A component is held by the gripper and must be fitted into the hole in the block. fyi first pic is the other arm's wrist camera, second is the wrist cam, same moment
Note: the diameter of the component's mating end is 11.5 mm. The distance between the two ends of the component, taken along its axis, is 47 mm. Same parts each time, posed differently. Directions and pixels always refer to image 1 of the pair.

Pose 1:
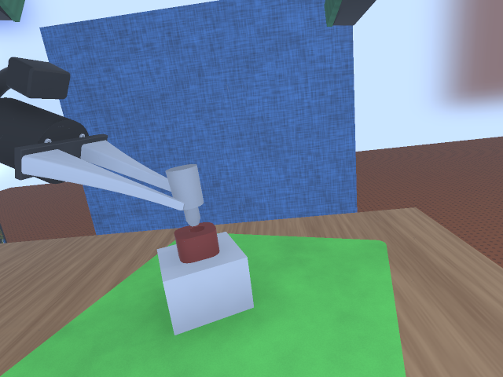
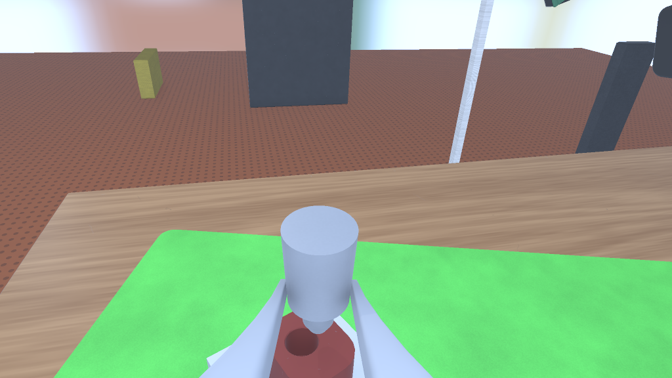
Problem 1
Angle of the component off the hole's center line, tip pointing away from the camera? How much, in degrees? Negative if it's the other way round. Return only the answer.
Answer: -2
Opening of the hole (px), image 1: [197, 228]
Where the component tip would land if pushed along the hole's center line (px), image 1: [195, 231]

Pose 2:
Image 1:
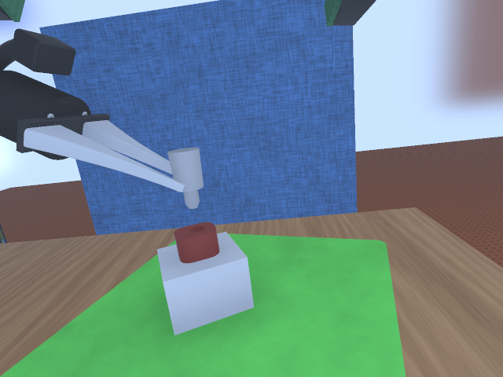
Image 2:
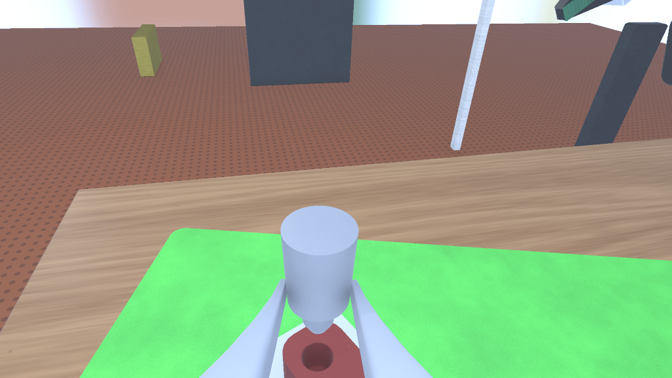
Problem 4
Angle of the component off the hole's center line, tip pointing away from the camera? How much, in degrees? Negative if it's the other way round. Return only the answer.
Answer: 0
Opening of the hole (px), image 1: [197, 228]
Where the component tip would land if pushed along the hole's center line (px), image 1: [197, 228]

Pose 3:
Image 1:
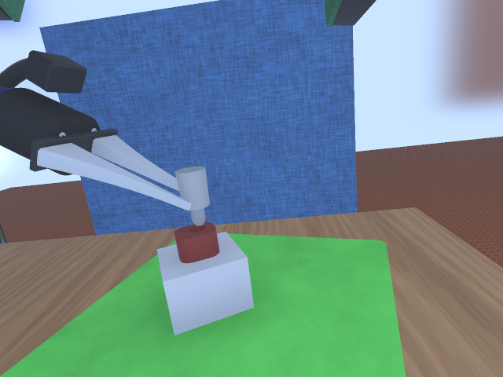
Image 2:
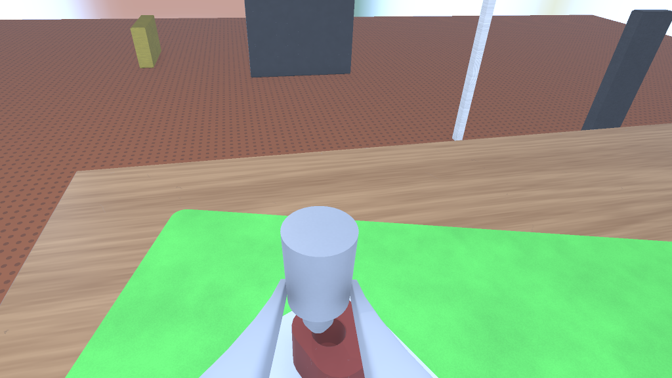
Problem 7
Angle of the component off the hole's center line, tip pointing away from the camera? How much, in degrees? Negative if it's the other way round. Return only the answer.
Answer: 0
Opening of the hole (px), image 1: [197, 228]
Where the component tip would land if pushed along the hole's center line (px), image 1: [200, 226]
